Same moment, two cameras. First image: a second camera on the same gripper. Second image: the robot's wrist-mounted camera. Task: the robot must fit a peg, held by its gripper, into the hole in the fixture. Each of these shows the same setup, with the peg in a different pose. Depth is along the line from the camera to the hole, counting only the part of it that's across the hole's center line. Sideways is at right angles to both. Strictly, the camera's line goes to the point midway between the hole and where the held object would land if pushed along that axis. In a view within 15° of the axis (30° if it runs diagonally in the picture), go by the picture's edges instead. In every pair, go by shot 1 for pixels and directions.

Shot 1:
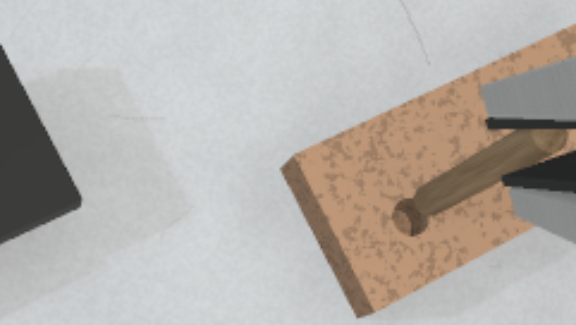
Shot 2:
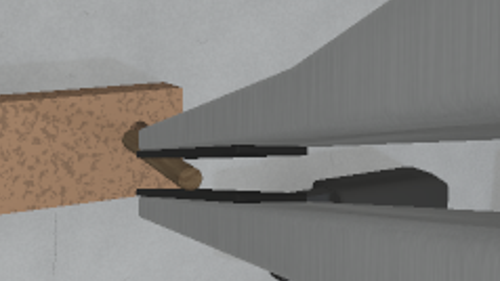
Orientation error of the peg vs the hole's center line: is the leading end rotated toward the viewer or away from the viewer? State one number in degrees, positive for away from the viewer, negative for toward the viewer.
-5
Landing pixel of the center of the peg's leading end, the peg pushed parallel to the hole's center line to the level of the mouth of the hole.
(424, 203)

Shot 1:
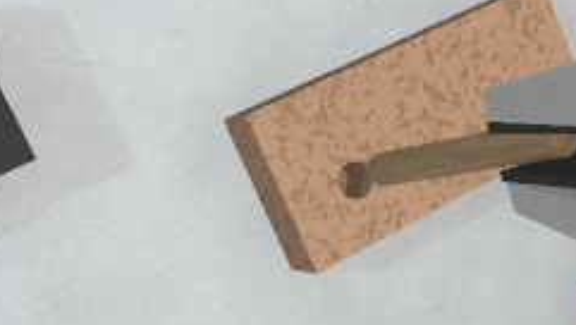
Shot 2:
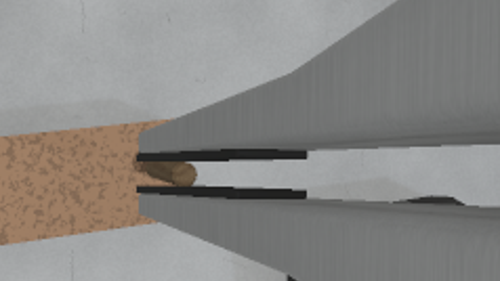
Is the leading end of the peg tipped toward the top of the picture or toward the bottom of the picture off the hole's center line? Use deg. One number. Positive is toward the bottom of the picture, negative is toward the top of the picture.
4
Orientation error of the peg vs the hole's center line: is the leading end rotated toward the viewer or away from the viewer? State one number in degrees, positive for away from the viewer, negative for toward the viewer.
-10
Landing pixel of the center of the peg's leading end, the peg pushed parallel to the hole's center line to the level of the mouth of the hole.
(352, 171)

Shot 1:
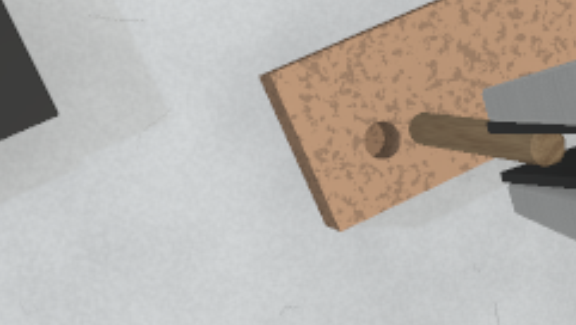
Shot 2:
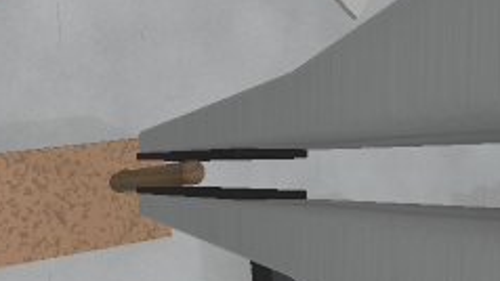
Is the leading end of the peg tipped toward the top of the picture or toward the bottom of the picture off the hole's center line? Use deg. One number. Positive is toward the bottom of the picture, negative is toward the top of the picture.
-2
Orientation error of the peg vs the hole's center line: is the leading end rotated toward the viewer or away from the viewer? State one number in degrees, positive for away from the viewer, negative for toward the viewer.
-6
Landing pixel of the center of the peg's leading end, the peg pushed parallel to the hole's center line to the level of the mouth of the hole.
(411, 128)

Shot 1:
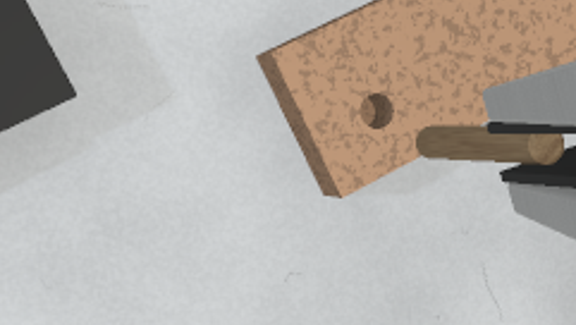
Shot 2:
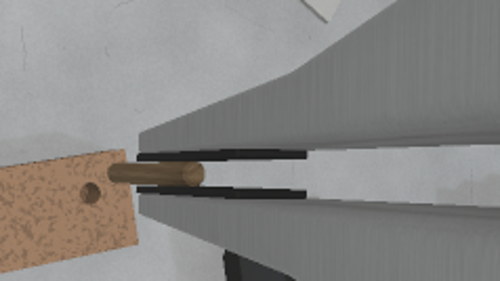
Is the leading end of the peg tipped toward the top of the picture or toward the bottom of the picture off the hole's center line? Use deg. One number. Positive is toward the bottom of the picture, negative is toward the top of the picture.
0
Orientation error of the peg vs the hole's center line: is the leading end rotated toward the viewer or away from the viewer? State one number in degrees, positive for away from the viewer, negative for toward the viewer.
0
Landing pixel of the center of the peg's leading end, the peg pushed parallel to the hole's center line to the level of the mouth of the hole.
(388, 141)

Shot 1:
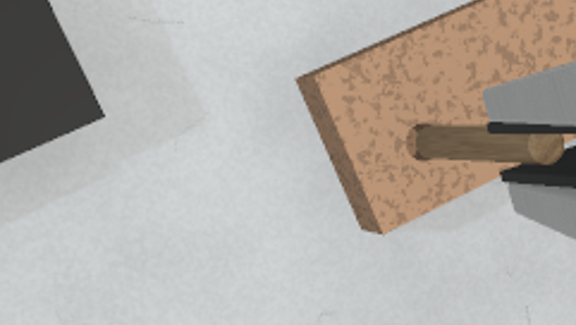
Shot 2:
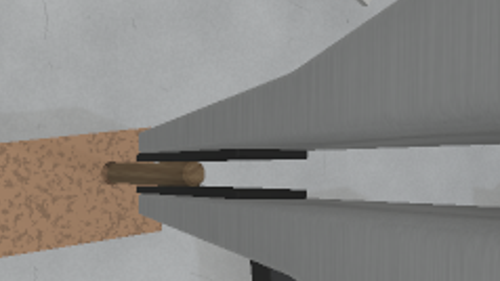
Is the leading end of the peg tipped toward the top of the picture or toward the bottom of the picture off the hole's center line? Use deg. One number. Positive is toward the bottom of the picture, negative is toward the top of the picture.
0
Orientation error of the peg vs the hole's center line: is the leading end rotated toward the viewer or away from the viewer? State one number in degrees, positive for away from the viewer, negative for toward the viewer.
0
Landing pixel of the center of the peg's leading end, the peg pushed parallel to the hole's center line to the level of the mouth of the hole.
(423, 142)

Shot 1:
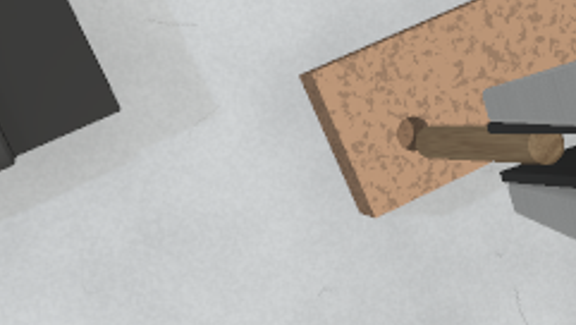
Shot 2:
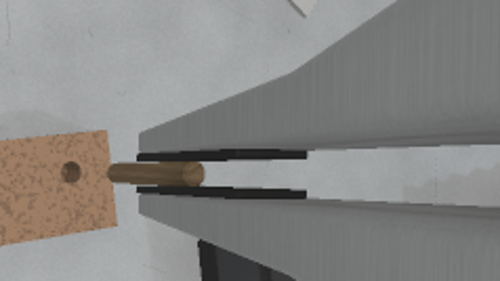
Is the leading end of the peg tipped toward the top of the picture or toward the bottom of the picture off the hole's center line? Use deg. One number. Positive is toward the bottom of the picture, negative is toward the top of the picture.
1
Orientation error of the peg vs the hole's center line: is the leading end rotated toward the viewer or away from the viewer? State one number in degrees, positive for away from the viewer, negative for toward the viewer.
-4
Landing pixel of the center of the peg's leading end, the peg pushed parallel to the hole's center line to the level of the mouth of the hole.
(394, 140)
